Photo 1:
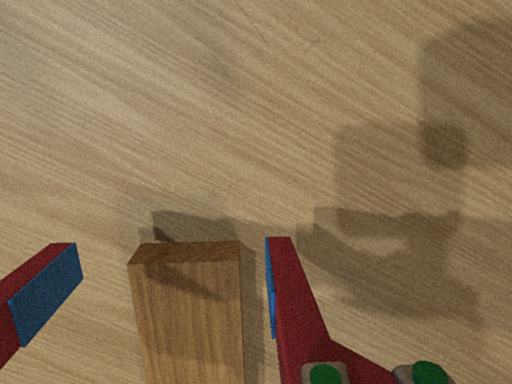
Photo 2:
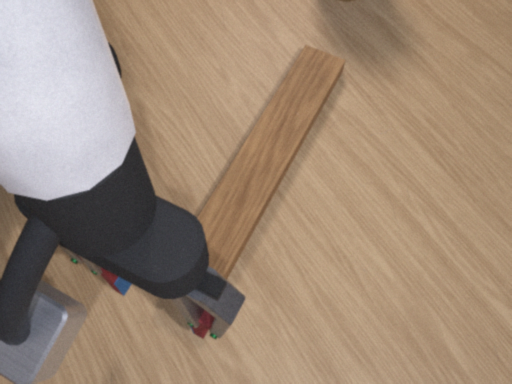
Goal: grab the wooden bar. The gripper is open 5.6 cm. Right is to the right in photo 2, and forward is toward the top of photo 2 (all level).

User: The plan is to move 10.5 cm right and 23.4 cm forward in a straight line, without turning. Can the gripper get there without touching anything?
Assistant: Yes.
